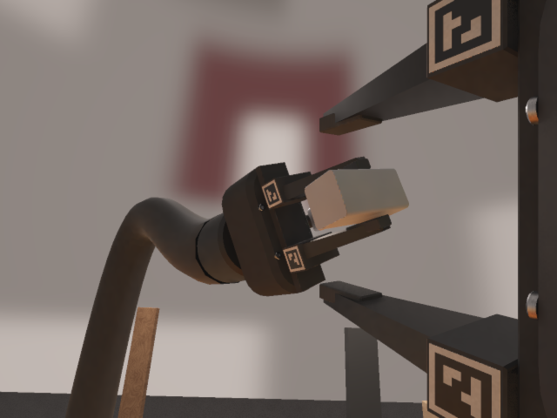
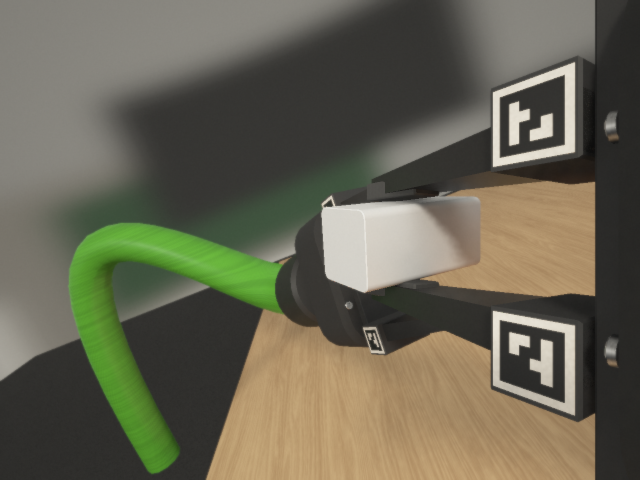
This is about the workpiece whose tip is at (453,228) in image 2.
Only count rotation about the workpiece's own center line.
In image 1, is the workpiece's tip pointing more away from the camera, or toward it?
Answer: Toward

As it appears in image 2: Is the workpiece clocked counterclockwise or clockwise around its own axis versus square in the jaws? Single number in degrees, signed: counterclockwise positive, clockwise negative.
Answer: -6
